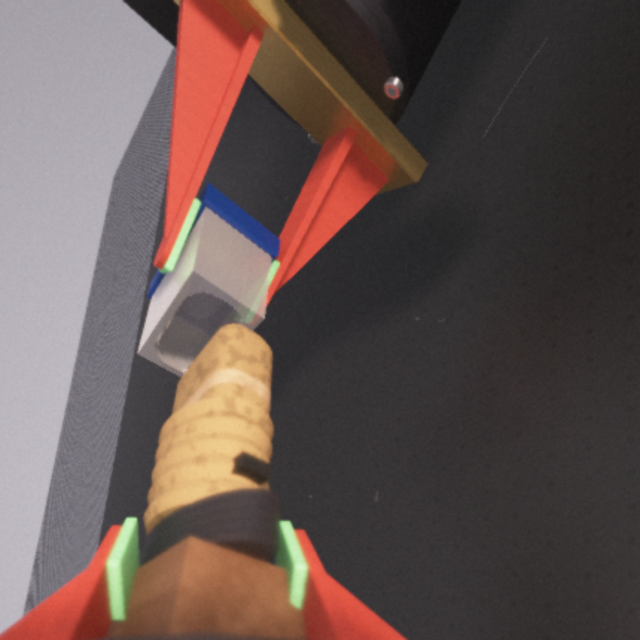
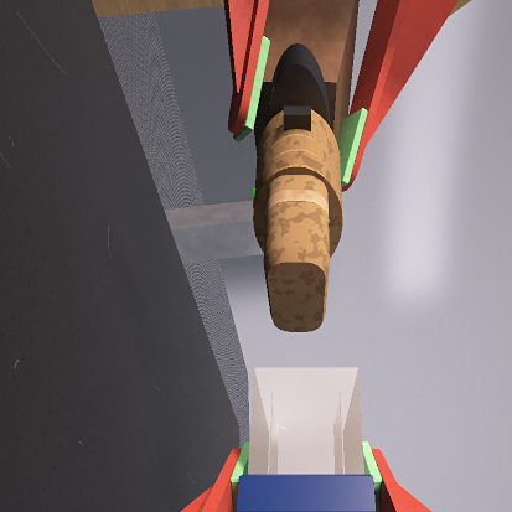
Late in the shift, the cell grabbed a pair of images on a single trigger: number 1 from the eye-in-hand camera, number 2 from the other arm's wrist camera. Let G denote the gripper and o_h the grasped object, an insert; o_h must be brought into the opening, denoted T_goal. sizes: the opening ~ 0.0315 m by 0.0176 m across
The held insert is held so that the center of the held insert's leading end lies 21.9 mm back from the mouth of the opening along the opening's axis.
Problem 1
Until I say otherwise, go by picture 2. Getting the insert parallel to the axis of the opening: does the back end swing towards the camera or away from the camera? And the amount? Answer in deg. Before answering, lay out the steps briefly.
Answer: Tip at x=297, y=301
50 mm back along its center line: x=298, y=167
If it were straight, that would be at x=298, y=176
The difference has a component of 9.9 px towards the camera
At about 3.44 px/mm, that's 9.9 / 3.44 = 2.9 mm
Its back end leans asin(2.9 / 50) = 3° that way, so its tip points away from the camera
So: away, 3°

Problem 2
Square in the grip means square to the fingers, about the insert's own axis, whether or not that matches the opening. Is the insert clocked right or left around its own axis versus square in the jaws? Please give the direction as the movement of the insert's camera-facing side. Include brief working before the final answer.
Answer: Across its tip, its midline runs from x=270, y=301 to x=324, y=301
Square in the fingers, that would run from x=272, y=291 to x=319, y=310
So it's rolled about 31° left
So: left

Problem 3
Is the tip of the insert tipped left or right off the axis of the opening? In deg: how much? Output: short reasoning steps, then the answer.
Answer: Tip at x=297, y=301
50 mm back along its center line: x=298, y=167
If it were straight, that would be at x=298, y=176
The difference has a component of 0.3 px right
At about 3.23 px/mm, that's 0.3 / 3.23 = 0.1 mm
Its back end leans asin(0.1 / 50) = 0° that way
So: 0°

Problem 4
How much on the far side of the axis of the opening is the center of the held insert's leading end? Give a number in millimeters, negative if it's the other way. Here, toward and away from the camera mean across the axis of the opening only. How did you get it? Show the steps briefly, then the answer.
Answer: Picture 2: tip at x=297, y=301, opening at x=306, y=406
Picture 1: tip at x=223, y=364, opening at x=196, y=337
Let g be the gap along the axis, d the offset away from picture 2's camera, and s the offset to the right in picture 2
s ≈ -2.6 mm
In picture 2 it looks 27.3 mm out along the axis: 0.88 g - 0.47 d - 0.01 s = 27.3
In picture 1 it looks 4.7 mm out along the axis: 0.7 g + 0.66 d - 0.25 s = 4.7
Solving: g = 21.9 mm, d = -17.1 mm
So: -17.1

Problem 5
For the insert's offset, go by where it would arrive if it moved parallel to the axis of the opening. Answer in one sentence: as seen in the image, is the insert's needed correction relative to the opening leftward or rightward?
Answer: Its needed correction is rightward.

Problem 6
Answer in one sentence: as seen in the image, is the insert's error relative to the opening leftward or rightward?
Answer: Its error is leftward.
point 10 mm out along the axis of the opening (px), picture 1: x=191, y=362
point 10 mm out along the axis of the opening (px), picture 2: x=306, y=375
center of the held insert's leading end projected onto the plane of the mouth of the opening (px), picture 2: x=296, y=372
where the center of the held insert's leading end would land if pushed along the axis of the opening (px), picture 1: x=233, y=305
